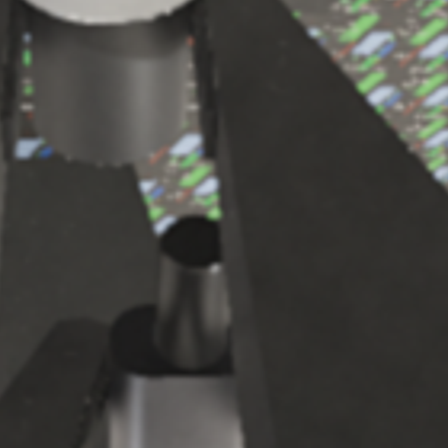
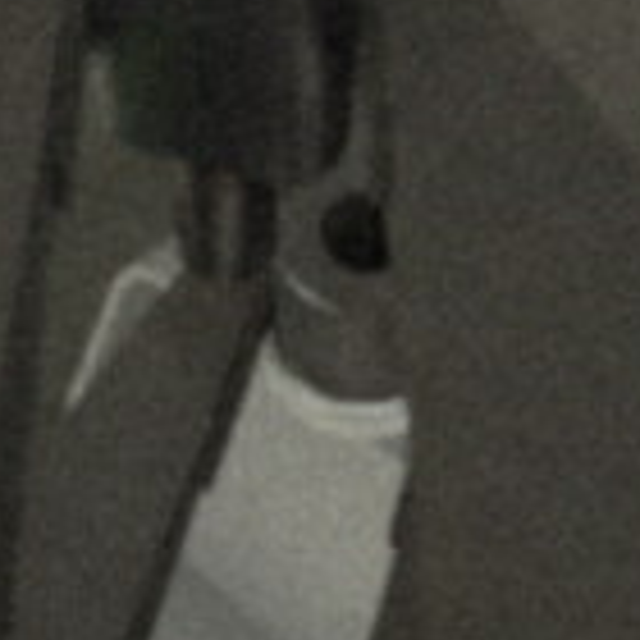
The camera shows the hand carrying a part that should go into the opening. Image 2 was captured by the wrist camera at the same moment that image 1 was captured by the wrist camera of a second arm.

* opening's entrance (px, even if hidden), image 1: (109, 117)
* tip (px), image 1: (197, 240)
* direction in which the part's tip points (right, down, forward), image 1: [0.02, -0.75, -0.66]
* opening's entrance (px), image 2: (367, 231)
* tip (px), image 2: (227, 244)
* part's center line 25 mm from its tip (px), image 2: (222, 50)
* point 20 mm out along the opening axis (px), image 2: (372, 107)
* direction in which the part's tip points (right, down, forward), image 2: [-0.02, 0.64, 0.77]
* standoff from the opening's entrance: 9.5 mm
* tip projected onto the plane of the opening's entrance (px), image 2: (232, 297)
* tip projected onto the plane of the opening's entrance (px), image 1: (200, 174)
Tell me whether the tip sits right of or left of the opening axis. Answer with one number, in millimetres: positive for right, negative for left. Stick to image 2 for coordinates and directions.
-12.1
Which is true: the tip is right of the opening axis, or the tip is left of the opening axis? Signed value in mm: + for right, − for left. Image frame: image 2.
-12.1
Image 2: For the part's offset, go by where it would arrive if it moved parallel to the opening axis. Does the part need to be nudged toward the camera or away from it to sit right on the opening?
Away from it
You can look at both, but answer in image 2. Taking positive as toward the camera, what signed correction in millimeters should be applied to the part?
-6.4 mm
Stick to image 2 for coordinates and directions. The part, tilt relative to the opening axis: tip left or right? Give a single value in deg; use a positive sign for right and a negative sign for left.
-2
